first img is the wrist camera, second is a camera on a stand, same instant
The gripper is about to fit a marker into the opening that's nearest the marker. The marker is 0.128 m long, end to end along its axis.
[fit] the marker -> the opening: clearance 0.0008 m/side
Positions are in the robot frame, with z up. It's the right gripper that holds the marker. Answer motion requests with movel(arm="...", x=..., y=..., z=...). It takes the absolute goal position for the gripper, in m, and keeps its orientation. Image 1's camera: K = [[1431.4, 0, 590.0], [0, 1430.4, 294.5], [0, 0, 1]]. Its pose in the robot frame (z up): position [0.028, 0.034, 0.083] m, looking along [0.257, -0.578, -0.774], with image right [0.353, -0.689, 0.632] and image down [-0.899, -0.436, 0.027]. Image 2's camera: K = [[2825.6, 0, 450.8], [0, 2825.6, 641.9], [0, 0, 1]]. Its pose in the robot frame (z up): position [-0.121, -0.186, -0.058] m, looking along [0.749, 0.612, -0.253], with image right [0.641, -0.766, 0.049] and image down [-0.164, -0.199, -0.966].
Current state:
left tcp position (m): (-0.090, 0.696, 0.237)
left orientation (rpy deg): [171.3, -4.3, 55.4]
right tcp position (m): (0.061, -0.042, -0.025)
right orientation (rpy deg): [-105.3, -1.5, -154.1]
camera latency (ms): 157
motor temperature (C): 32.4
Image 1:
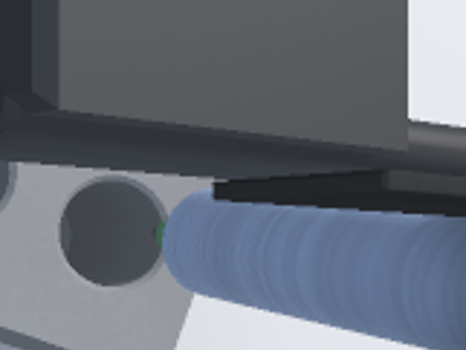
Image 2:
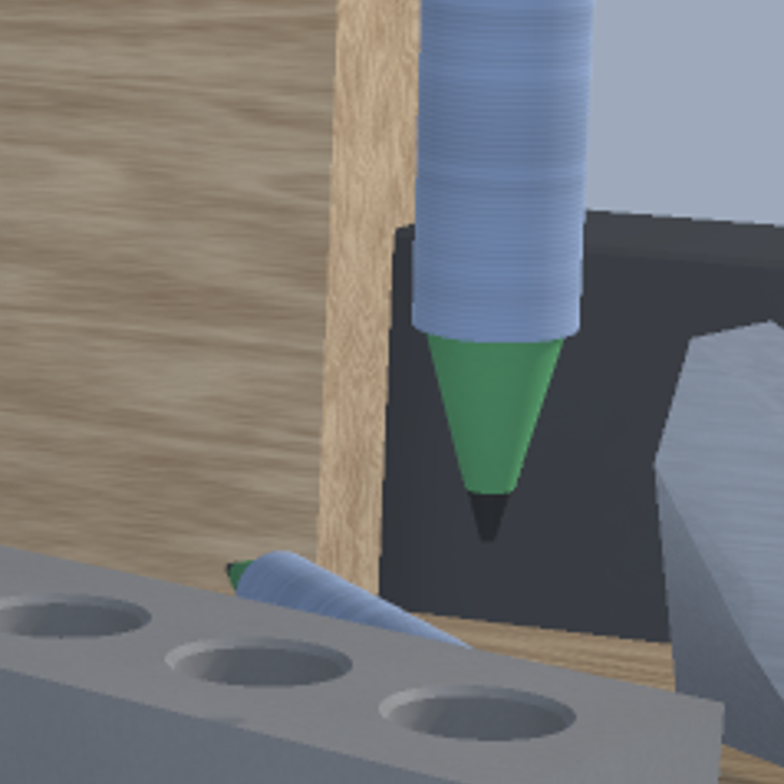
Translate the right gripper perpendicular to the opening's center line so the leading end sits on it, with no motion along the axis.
movel(arm="right", x=0.061, y=-0.042, z=-0.025)
